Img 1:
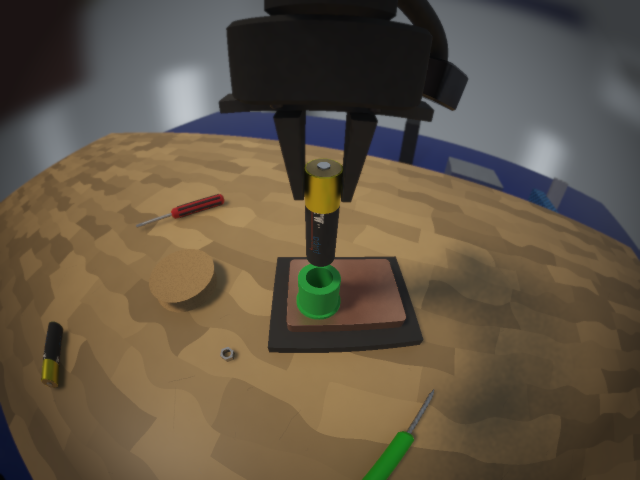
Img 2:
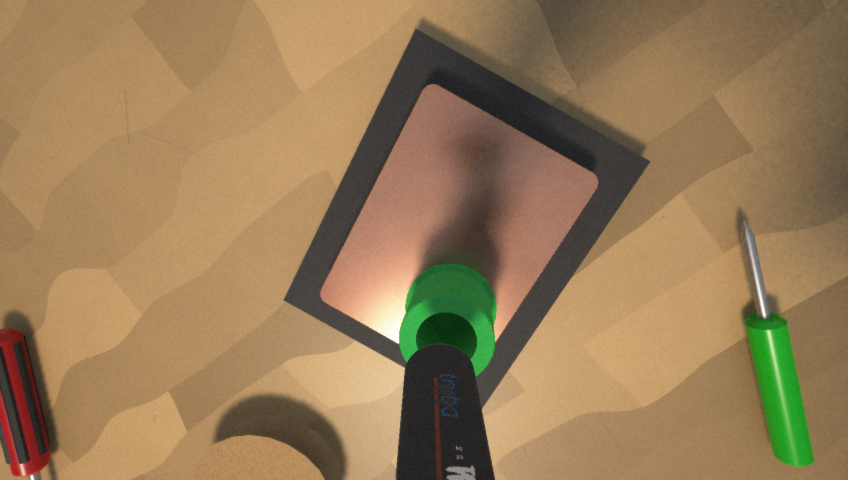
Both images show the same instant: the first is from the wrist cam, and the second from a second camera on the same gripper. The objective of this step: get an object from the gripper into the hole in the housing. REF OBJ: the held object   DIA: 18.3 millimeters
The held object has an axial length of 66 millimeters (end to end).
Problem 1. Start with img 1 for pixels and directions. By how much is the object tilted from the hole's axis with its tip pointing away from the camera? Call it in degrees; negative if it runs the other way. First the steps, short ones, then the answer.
Tip at (320, 255)
50 mm back along its center line: (322, 192)
If it were straight, that would be at (323, 186)
The difference has a component of 6.0 px toward the camera
At about 0.93 px/mm, that's 6.0 / 0.93 = 6.5 mm
Its rear end leans asin(6.5 / 50) = 7° that way, so its tip points away from the camera
=> 7
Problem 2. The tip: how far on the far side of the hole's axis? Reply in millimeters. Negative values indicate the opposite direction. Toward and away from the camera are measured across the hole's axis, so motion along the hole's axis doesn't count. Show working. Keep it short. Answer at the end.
Img 1: tip at (320, 255), hole at (319, 277)
Img 2: tip at (439, 373), hole at (446, 341)
Let g be the gap along the axis, d the offset away from img 1's camera, and s the offset to the right in img 1
s ≈ 0.1 mm
In img 1 it looks 13.7 mm out along the axis: 0.66 g + 0.75 d = 13.7
In img 2 it looks 8.4 mm out along the axis: 0.45 g - 0.4 d - 0.8 s = 8.4
Solving: g = 19.7 mm, d = 0.9 mm
=> 0.9
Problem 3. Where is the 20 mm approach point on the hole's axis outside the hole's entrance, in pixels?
(320, 256)
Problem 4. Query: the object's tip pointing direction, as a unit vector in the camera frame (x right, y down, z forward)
[-0.03, 0.70, 0.72]
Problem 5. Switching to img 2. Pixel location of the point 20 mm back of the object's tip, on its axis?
(442, 429)
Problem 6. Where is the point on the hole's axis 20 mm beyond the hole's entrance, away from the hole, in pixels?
(441, 375)
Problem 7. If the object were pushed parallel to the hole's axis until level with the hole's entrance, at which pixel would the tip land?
(444, 339)
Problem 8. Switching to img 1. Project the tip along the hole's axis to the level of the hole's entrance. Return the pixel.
(319, 276)
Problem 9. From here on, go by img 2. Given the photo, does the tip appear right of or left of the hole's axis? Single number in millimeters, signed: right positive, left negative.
-0.7
